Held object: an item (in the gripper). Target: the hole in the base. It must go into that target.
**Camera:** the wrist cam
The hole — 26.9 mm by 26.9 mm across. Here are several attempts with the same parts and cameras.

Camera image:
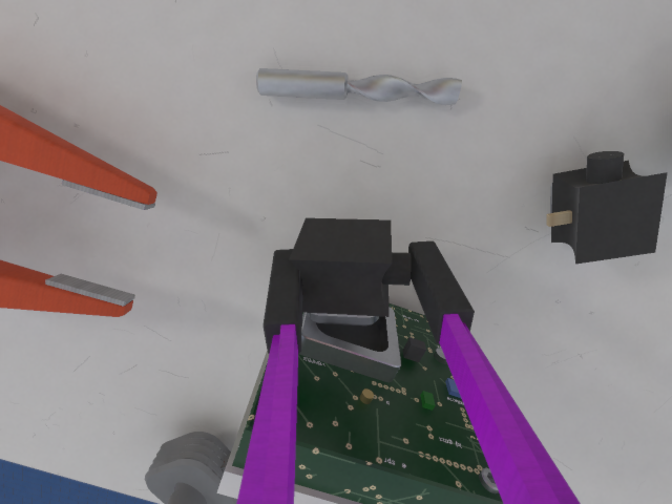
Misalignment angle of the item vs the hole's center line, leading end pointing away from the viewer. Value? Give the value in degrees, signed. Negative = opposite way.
11.2
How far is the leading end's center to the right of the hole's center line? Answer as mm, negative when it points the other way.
-5.1
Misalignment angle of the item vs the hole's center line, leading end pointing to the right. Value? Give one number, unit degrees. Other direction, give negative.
18.5
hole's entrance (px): [353, 319]
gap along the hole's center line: 5.8 mm

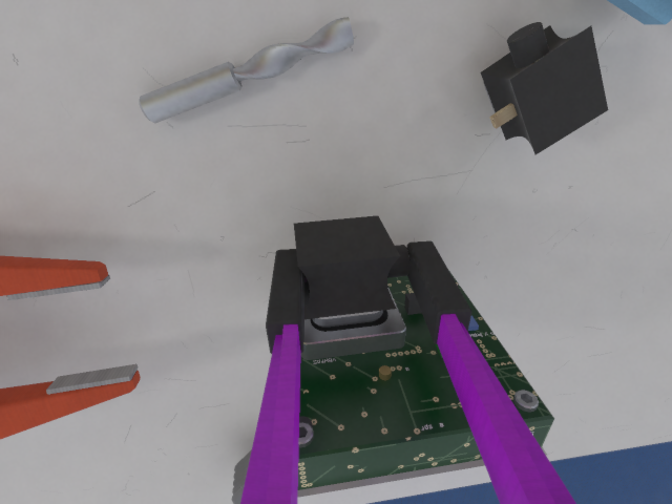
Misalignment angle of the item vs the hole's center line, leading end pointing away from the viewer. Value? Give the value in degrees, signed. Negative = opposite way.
0.0
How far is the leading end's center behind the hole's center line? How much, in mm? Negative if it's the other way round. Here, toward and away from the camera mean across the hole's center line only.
0.0
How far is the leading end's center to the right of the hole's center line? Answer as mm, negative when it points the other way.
-0.7
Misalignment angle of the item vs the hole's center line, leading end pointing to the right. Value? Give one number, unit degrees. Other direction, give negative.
0.0
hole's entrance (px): [345, 302]
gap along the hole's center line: 0.2 mm

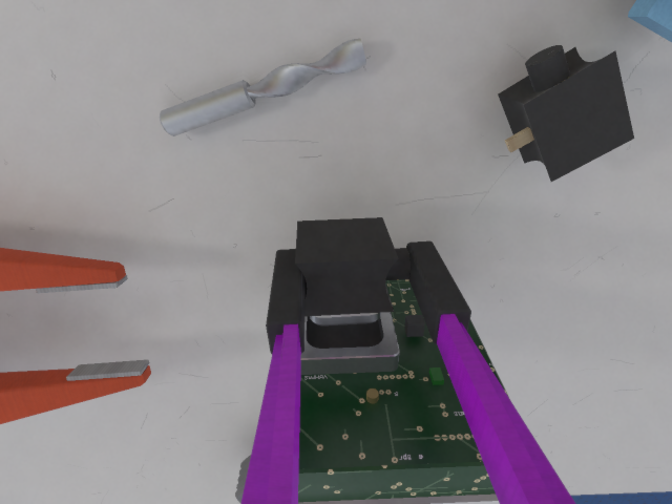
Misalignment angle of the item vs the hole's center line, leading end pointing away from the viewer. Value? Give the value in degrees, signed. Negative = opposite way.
-0.3
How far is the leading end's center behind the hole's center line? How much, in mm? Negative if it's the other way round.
2.4
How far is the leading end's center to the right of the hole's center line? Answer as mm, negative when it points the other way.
0.1
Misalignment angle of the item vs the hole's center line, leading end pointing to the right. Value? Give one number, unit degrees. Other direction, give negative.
-0.6
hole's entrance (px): [343, 320]
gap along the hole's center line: 6.2 mm

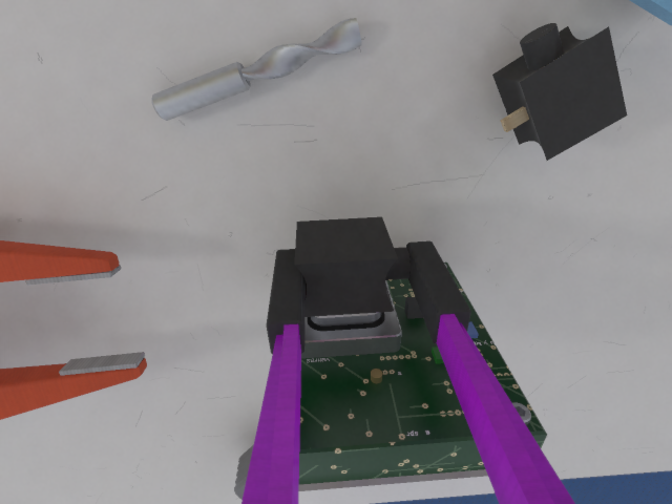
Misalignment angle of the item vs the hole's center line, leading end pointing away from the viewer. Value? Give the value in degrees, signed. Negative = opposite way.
0.0
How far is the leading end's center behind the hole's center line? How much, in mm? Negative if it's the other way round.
0.0
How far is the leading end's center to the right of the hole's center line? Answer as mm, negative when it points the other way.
0.0
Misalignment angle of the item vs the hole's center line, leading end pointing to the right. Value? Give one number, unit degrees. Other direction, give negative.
0.0
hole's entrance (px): [344, 303]
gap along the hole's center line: 0.4 mm
